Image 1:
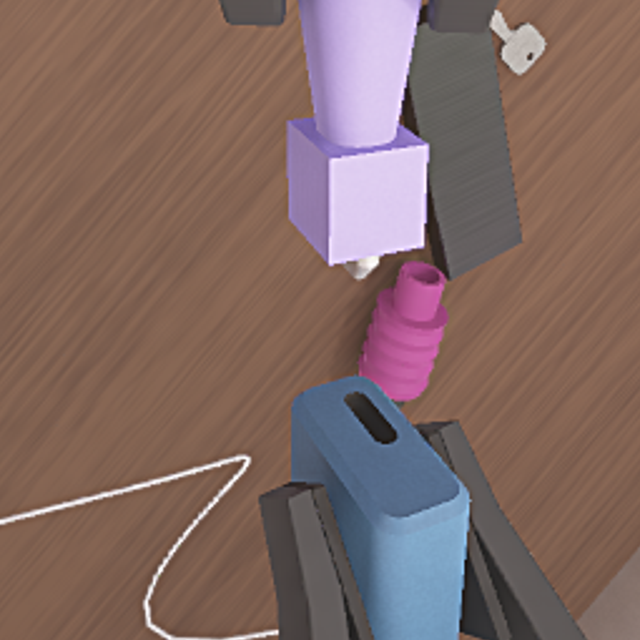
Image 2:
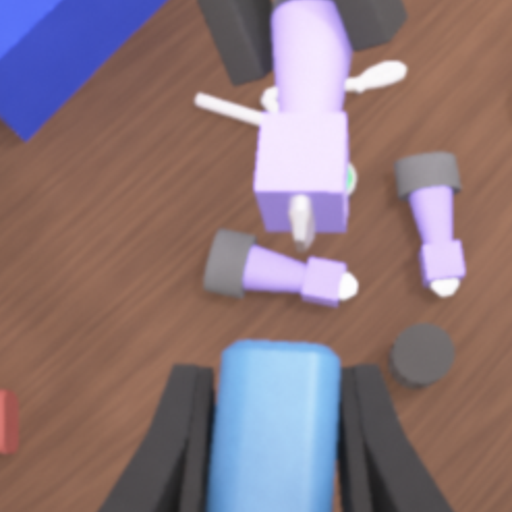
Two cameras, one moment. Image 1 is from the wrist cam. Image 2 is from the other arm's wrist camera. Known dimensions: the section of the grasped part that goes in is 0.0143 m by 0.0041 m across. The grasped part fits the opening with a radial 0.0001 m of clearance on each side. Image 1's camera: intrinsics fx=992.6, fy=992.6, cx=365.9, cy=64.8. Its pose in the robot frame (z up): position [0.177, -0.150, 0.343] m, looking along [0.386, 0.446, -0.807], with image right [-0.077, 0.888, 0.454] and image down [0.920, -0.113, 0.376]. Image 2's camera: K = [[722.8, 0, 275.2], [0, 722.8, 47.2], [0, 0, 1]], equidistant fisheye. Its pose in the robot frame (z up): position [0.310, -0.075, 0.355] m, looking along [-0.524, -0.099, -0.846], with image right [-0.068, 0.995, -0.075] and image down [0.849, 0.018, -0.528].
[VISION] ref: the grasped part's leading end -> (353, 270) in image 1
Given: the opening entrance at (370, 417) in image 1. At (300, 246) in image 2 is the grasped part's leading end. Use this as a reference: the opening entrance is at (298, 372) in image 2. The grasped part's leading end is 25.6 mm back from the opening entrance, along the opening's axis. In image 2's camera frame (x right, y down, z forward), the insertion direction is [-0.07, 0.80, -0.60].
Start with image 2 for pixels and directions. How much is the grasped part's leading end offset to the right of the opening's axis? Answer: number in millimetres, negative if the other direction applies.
-1
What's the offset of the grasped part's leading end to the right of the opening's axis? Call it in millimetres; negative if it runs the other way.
-1
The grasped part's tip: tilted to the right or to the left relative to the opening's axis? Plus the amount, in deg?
0 deg
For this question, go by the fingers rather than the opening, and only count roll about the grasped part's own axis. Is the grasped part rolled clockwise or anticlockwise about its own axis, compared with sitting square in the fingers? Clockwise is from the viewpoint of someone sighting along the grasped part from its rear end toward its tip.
anticlockwise
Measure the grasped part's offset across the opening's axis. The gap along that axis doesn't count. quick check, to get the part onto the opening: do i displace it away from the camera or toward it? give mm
toward the camera, 5 mm
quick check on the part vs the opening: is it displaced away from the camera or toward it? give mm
away from the camera, 5 mm
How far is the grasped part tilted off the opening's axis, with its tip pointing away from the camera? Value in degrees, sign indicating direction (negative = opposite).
-2
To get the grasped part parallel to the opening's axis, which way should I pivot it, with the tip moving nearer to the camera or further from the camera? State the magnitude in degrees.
2 deg further
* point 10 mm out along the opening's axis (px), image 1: (372, 366)
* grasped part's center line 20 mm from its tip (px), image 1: (355, 158)
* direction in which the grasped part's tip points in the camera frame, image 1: [-0.02, 0.96, 0.28]
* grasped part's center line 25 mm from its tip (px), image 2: (307, 134)
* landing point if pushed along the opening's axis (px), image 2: (291, 378)
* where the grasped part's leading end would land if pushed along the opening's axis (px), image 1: (348, 400)
